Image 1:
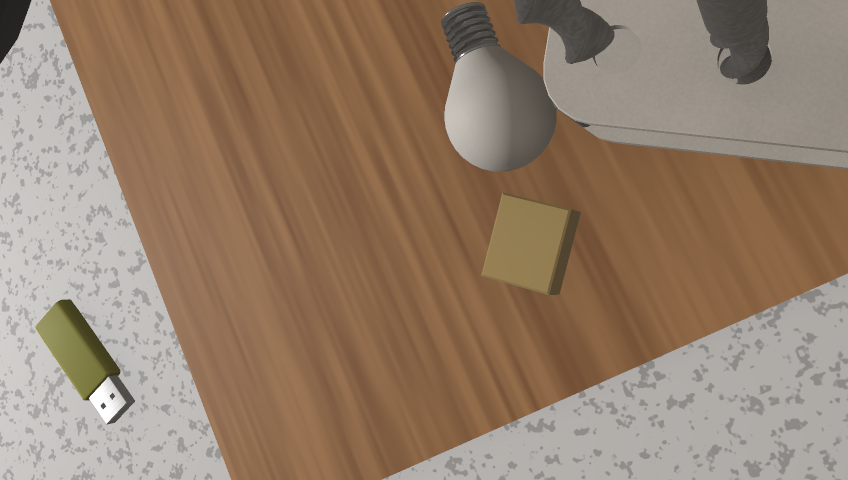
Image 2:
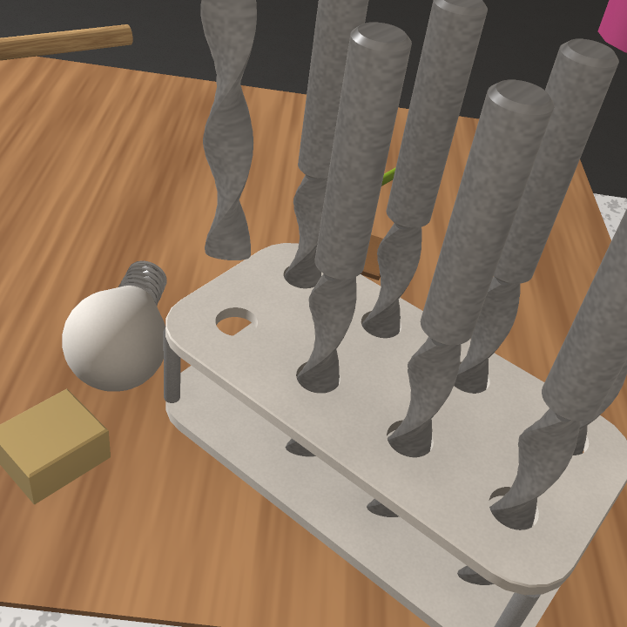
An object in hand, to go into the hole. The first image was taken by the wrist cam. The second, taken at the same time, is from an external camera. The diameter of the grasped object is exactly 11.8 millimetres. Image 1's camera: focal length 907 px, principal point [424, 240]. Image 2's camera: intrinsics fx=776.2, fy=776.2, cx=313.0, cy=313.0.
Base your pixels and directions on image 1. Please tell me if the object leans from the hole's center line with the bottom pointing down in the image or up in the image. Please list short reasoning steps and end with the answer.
Bottom at [590, 45]
20 mm back along its center line: [561, 18]
If it were straight, that would be at [569, 21]
The difference has a component of 3.8 px up in the image
At about 5.01 px/mm, that's 3.8 / 5.01 = 0.8 mm
Its upper end leans asin(0.8 / 20) = 2° that way, so its bottom points down in the image
Answer: down

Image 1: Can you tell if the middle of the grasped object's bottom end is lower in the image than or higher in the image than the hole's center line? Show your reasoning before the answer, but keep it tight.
Bottom at [590, 45], hole at [616, 49]
Gap along the axis ≈ 27.5 mm
Pushed straight in, it lands at [613, 72]
Its miss has a component of 23.2 px down in the image
Scale that way ≈ 4.03 px/mm
Offset = 23.2 / 4.03 = 5.8 mm
Answer: lower

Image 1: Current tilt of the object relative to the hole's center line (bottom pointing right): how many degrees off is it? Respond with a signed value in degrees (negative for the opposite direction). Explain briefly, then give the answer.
Bottom at [590, 45]
20 mm back along its center line: [561, 18]
If it were straight, that would be at [569, 21]
The difference has a component of 8.0 px left
At about 5.02 px/mm, that's 8.0 / 5.02 = 1.6 mm
Its upper end leans asin(1.6 / 20) = 5° that way, so its bottom points right
Answer: 5
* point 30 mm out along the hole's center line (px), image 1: [591, 16]
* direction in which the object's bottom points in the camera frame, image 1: [0.45, 0.08, 0.89]
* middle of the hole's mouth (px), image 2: [236, 321]
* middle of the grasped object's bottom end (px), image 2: [227, 254]
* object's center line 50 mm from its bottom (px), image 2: [228, 63]
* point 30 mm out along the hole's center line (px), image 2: [243, 237]
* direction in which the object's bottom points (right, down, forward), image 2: [-0.07, 0.79, 0.61]
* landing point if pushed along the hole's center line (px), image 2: [222, 331]
